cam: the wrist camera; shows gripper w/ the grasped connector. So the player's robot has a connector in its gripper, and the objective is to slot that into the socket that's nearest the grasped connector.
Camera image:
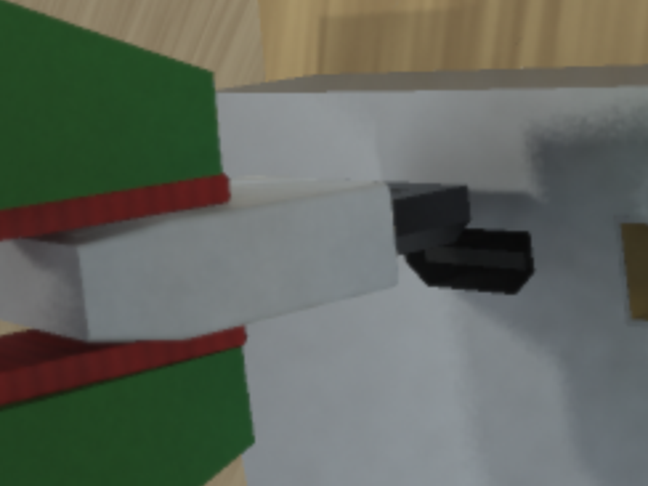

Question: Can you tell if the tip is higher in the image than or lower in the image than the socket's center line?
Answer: higher

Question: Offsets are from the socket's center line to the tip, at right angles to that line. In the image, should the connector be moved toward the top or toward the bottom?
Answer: Bottom

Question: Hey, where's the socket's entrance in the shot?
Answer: (466, 259)

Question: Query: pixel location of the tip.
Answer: (409, 210)

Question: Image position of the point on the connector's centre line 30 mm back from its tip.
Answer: (86, 274)

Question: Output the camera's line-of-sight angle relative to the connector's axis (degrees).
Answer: 48 degrees

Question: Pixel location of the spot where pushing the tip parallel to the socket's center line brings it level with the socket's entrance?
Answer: (441, 202)

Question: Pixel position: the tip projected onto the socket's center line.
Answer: (434, 268)

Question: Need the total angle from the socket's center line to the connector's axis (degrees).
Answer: 2 degrees
